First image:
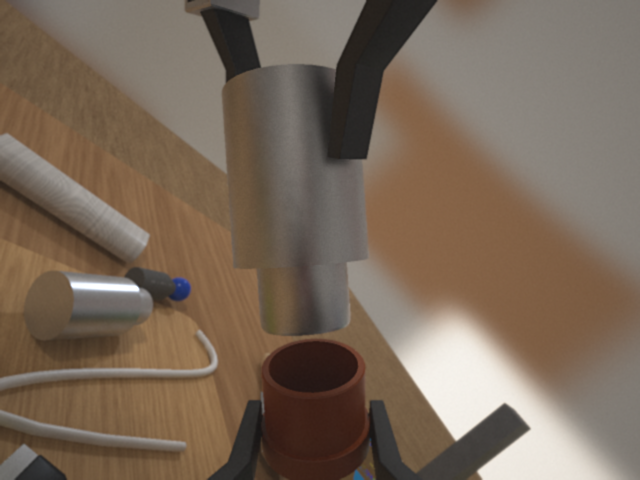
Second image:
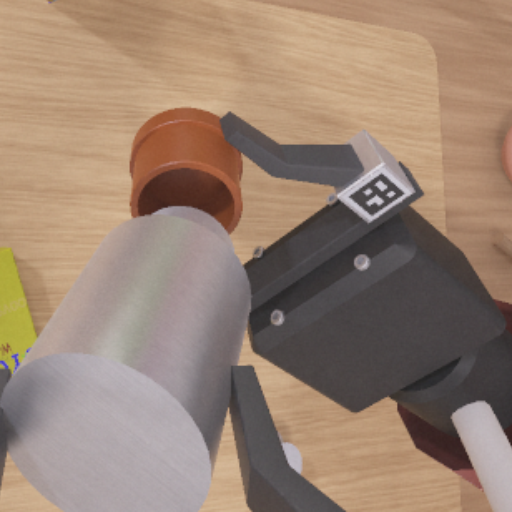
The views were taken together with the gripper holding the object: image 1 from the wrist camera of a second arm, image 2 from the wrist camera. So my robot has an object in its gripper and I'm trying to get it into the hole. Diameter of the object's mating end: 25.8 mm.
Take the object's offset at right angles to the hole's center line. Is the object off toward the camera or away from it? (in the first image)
toward
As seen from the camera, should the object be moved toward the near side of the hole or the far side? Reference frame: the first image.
far
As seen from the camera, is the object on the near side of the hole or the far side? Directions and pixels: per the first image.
near
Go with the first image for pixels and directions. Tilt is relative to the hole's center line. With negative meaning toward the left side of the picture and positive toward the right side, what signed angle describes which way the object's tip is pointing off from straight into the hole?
+1.7°
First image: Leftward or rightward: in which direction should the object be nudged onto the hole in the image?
Rightward
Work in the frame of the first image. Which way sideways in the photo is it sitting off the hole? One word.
left
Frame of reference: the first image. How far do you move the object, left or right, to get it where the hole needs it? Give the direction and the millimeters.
1.7 mm right
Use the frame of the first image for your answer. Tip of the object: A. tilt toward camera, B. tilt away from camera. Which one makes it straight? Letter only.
B
